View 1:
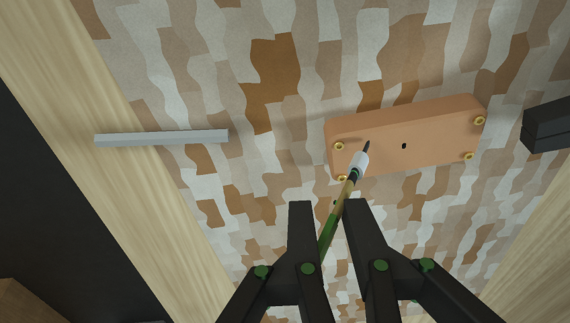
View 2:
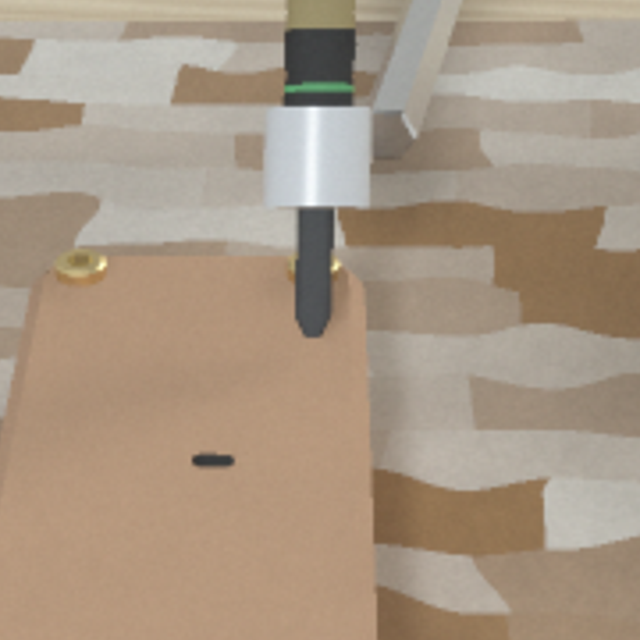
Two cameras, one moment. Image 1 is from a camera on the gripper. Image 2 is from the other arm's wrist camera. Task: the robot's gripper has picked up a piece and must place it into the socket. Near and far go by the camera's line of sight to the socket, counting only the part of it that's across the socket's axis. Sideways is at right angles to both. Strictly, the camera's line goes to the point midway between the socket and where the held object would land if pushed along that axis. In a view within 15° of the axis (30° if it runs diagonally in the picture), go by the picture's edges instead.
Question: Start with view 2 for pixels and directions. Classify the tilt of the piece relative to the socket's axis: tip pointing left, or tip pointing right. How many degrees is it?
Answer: 0°

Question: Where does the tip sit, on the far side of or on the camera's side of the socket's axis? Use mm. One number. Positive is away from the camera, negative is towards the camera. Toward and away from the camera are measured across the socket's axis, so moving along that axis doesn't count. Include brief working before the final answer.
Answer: View 2: tip at (312, 337), socket at (213, 460)
View 1: tip at (368, 141), socket at (404, 145)
Let g be the gap along the axis, d the offset away from view 2's camera, and s the offset to the right in view 2
s ≈ 9.3 mm
In view 2 it looks 12.3 mm out along the axis: 0.81 g + 0.59 d - 0.02 s = 12.3
In view 1 it looks -13.9 mm across the axis (right is positive): -0.93 d + 0.37 s = -13.9
Solving: g = 1.8 mm, d = 18.6 mm
So: +18.6

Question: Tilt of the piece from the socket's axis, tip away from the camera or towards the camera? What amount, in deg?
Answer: Towards, 30°

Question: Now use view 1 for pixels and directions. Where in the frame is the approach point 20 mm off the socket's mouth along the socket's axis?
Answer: (417, 173)

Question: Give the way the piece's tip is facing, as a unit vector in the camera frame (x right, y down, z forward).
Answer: [0.44, -0.68, 0.58]

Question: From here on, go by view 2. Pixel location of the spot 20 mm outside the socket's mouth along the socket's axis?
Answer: (212, 277)

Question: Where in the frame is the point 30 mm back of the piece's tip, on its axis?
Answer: (320, 30)

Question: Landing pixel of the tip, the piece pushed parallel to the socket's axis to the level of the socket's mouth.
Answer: (312, 352)

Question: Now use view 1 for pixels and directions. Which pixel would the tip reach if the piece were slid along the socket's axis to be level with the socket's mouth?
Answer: (368, 139)

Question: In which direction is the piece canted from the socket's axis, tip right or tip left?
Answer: Right
